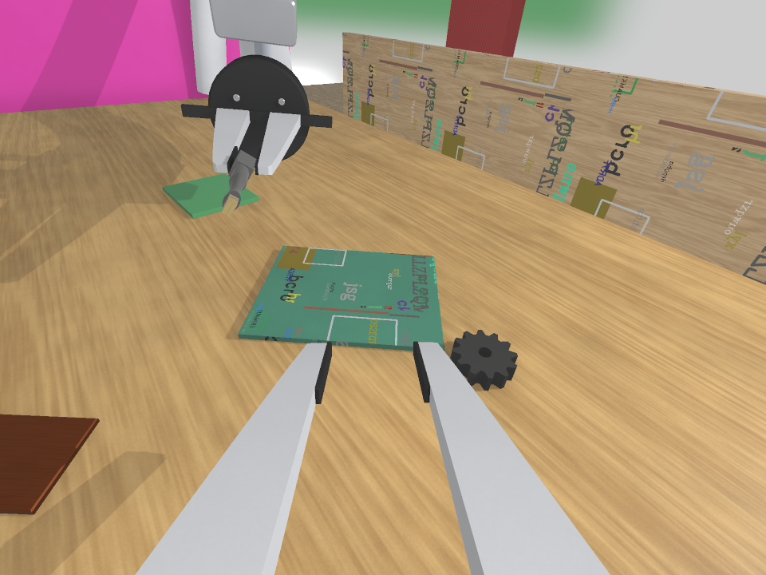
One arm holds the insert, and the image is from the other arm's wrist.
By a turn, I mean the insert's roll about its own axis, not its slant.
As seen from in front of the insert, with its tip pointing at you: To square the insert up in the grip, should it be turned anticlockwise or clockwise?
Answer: anticlockwise

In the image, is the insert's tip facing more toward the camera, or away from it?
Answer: toward
